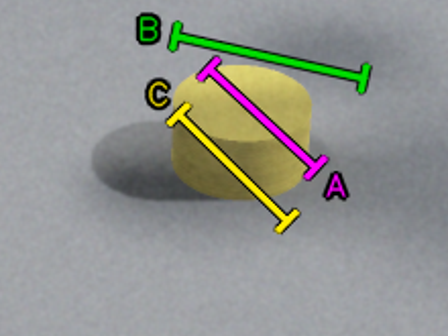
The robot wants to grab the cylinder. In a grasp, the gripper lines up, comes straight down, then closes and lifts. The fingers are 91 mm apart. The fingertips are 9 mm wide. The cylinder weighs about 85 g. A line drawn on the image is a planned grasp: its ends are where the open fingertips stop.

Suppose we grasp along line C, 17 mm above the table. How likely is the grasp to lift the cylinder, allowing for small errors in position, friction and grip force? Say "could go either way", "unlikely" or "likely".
unlikely
